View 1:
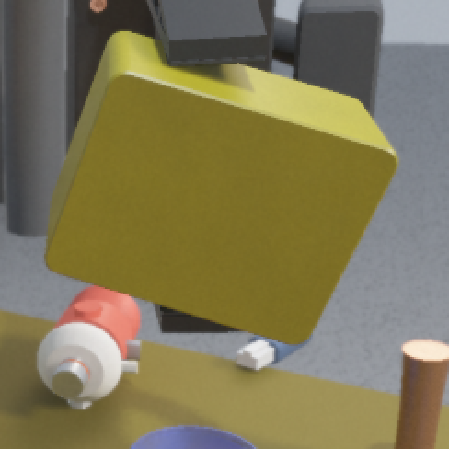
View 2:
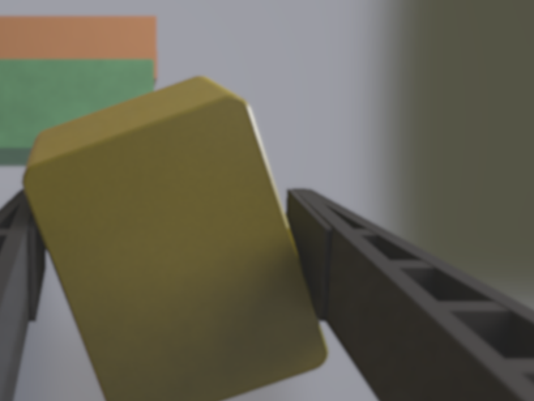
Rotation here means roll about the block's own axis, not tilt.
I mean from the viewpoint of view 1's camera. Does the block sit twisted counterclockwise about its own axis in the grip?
No
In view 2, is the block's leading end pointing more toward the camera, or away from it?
Away
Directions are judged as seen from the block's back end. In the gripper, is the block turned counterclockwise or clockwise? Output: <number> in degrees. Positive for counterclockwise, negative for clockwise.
20
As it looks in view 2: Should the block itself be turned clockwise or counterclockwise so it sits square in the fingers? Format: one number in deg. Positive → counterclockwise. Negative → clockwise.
-20
